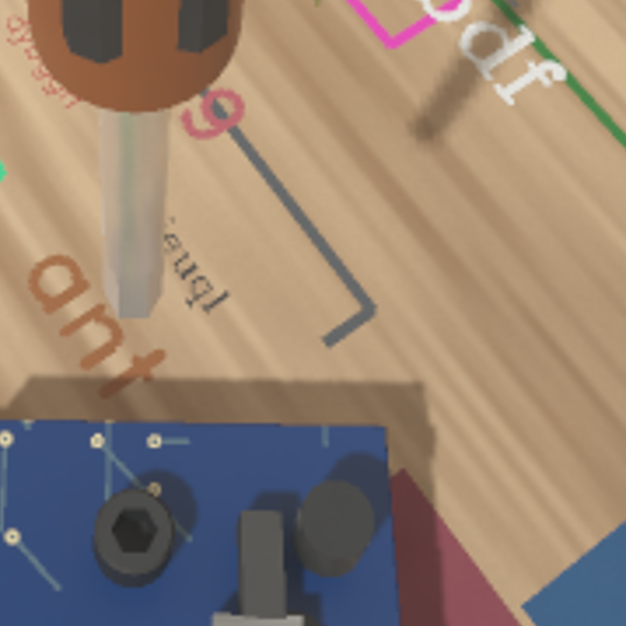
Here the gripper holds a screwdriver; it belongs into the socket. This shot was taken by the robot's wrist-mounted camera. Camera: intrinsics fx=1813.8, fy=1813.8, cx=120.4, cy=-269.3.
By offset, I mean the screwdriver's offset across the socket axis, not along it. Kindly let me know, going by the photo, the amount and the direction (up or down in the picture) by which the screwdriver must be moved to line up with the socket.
Down, 1.9 mm
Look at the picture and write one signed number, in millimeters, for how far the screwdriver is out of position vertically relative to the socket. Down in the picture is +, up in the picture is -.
-1.9 mm
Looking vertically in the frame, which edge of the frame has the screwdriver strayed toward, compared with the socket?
The top edge
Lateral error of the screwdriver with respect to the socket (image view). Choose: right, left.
Left
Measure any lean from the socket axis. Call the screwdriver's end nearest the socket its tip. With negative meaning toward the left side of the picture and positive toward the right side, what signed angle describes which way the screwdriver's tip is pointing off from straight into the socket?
+2°
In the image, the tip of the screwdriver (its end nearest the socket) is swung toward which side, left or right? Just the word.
right
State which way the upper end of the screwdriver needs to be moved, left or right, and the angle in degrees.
Right, 2 degrees
